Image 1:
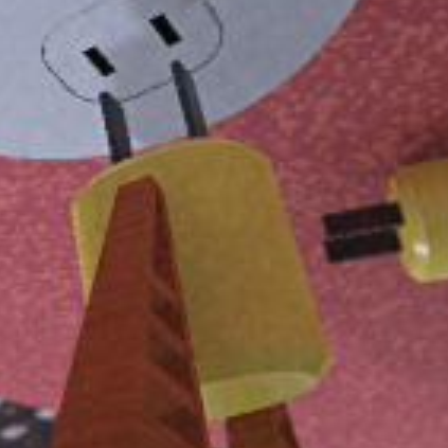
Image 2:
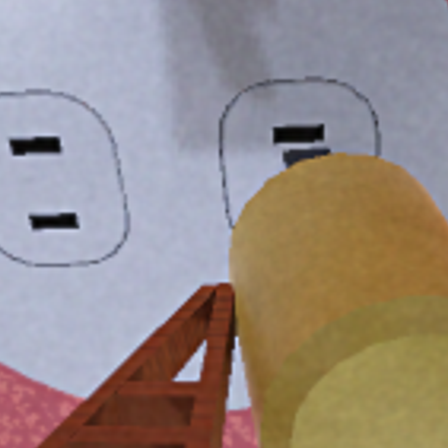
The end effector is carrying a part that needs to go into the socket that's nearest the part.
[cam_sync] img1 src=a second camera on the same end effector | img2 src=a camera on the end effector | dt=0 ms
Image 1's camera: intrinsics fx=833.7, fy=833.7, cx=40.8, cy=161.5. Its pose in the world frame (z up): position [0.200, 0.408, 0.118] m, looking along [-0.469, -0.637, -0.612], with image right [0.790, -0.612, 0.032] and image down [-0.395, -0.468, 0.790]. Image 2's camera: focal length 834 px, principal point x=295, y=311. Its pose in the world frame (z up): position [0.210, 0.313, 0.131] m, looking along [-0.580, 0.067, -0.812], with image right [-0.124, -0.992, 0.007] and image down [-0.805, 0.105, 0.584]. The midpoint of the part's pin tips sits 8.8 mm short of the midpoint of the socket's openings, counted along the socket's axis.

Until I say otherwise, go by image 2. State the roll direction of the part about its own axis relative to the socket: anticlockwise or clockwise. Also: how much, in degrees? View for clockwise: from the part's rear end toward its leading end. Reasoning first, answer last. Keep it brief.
Across its leading end, its midline runs from x=283, y=196 to x=327, y=192
Matched to the socket, that would run from x=283, y=197 to x=327, y=192
So it's rolled about 2° clockwise
Answer: Clockwise, 2 degrees
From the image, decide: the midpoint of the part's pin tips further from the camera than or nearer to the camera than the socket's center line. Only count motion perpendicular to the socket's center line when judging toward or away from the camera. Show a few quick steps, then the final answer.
Image 2: leading end at x=305, y=194, socket at x=300, y=173
Image 1: leading end at x=145, y=84, socket at x=132, y=46
Let g be the gap along the axis, d the offset away from image 2's camera, and s the offset to the right in image 2
s ≈ 0.6 mm
In image 2 it looks 2.9 mm out along the axis: 0.44 g + 0.9 d - 0.01 s = 2.9
In image 1 it looks 6.4 mm out along the axis: 0.71 g + 0.26 d + 0.66 s = 6.4
Solving: g = 8.9 mm, d = -1.1 mm
Answer: Nearer
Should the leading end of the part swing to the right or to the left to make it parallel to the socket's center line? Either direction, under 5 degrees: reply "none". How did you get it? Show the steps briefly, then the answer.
Leading end at x=305, y=194
30 mm back along its center line: x=352, y=315
If it were straight, that would be at x=309, y=321
The difference has a component of 42.9 px to the right
At about 8.95 px/mm, that's 42.9 / 8.95 = 4.8 mm
Its rear end leans asin(4.8 / 30) = 9° that way, so its leading end points to the left
Answer: Right
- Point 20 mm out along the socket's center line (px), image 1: x=145, y=137
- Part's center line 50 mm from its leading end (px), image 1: x=216, y=390
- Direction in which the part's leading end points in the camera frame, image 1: [-0.13, -0.86, 0.50]
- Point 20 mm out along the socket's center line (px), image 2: x=302, y=242
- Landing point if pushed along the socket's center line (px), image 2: x=304, y=166
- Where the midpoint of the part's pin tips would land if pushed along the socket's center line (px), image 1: x=139, y=46
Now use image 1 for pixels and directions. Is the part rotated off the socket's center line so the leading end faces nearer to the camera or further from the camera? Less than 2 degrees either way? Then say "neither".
Nearer
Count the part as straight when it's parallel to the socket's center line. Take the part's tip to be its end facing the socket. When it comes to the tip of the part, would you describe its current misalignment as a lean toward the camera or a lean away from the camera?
Toward
